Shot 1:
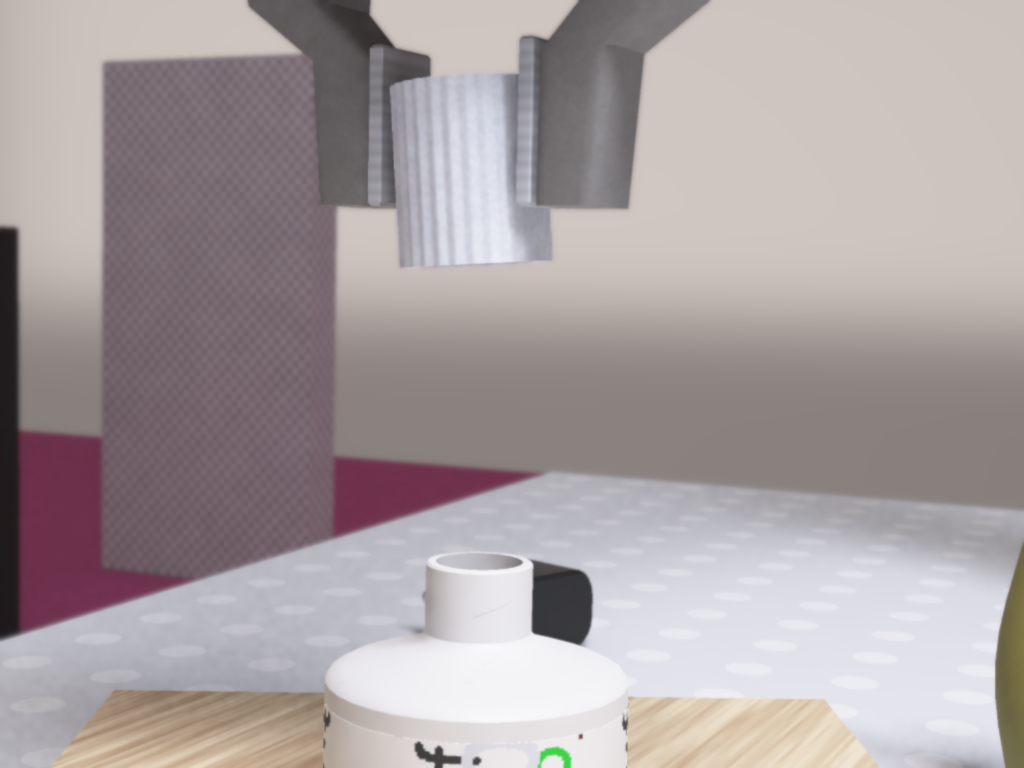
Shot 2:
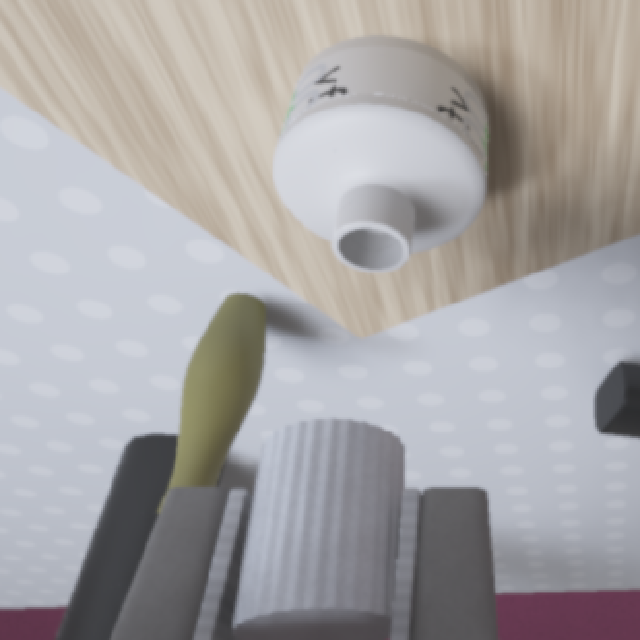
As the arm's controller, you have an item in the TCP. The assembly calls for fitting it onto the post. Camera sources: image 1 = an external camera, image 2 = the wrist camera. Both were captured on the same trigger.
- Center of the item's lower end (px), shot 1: (476, 264)
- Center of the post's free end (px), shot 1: (479, 561)
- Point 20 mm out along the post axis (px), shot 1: (482, 429)
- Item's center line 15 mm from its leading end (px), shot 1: (471, 162)
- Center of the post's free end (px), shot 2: (371, 249)
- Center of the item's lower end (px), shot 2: (335, 451)
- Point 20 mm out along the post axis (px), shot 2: (358, 332)
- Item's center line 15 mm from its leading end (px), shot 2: (326, 547)
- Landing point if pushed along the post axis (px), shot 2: (368, 240)
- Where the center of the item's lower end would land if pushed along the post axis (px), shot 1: (470, 564)
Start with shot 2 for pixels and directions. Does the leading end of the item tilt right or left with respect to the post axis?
Left
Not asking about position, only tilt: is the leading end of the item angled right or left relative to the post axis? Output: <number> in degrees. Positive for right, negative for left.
-4
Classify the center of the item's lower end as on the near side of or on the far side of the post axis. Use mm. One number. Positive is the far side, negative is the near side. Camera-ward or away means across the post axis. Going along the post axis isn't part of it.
-2.7
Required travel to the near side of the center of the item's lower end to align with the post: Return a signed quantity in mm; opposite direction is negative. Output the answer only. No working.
-2.7
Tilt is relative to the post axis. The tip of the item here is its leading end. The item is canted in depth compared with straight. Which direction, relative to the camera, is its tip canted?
Away from the camera
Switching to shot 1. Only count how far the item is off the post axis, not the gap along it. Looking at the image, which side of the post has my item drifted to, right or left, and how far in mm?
Left, 1.4 mm
